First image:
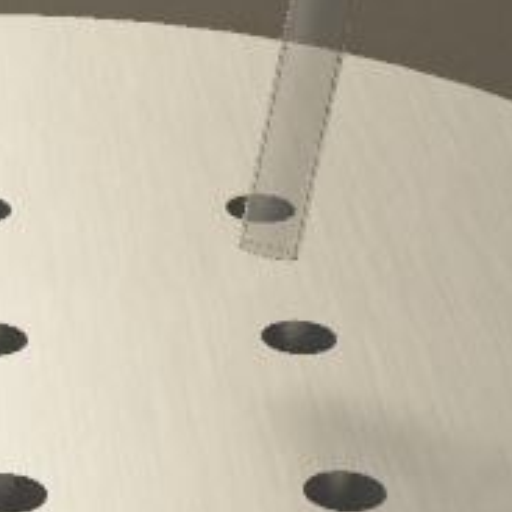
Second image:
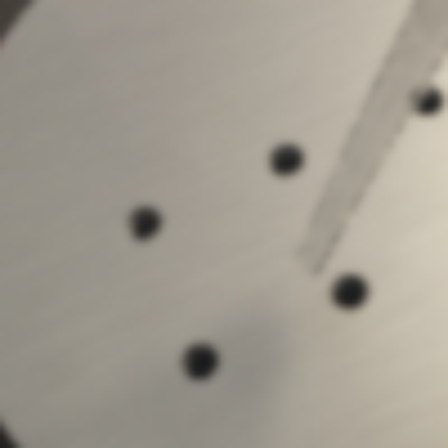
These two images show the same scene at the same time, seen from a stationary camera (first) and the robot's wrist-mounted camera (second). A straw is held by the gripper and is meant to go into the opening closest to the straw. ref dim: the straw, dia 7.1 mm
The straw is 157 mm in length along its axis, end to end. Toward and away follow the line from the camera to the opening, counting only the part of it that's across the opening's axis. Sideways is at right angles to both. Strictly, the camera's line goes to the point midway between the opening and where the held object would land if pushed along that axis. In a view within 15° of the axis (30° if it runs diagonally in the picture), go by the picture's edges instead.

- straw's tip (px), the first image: [268, 251]
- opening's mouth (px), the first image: [298, 337]
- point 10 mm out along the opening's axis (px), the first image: [303, 259]
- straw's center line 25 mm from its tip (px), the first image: [314, 39]
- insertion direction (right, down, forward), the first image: [-0.02, 0.95, 0.32]
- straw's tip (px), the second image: [310, 258]
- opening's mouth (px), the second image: [349, 291]
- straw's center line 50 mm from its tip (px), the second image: [357, 164]
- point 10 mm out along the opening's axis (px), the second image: [345, 274]
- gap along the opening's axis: 14 mm
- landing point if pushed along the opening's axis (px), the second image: [317, 283]
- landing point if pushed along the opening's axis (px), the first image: [262, 359]

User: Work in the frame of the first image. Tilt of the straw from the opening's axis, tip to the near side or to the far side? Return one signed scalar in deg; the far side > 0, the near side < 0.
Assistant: -14

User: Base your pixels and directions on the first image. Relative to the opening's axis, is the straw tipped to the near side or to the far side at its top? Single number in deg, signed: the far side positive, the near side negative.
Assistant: 14

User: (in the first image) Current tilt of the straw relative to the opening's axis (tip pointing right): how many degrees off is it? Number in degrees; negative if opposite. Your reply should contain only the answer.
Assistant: -9

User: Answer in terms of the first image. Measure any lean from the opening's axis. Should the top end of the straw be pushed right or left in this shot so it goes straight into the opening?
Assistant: Left.

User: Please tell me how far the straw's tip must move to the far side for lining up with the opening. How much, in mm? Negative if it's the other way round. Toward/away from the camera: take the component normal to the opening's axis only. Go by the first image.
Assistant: 6

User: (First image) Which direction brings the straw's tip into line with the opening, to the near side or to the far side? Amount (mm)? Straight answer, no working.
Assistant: far side, 6 mm

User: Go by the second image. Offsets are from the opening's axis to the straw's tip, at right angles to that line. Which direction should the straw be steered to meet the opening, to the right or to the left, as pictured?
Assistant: It should be steered to the right.

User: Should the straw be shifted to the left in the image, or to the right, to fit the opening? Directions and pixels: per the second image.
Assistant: It should be shifted to the right.
